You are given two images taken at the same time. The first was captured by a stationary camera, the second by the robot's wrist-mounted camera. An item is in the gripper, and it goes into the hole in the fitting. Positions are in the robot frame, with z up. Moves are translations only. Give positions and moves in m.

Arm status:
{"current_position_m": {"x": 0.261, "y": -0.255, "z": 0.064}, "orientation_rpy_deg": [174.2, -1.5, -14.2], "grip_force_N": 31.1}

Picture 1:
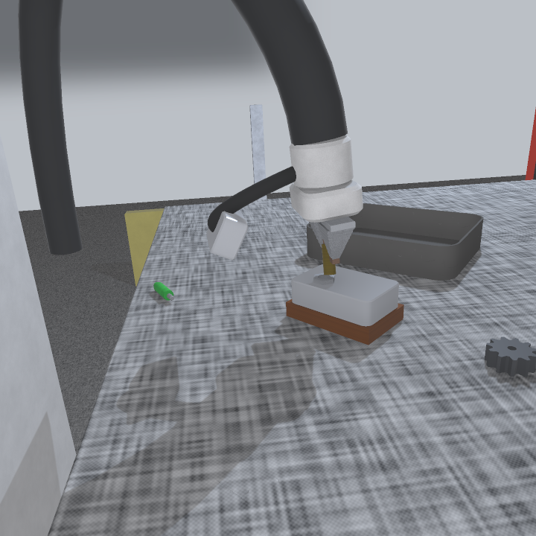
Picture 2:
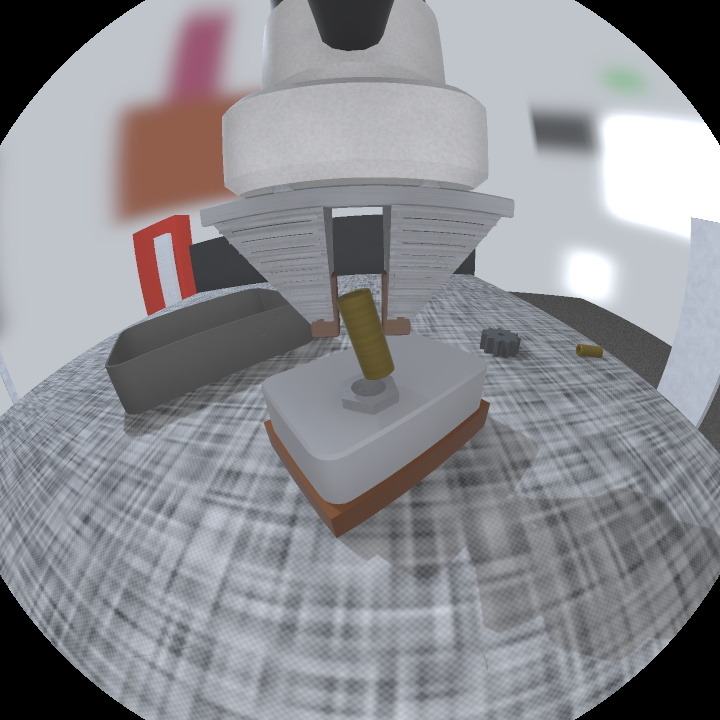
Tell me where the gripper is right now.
{"x": 0.261, "y": -0.255, "z": 0.064}

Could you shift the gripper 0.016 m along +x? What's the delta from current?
{"x": 0.016, "y": 0.000, "z": 0.000}

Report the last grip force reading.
31.1 N
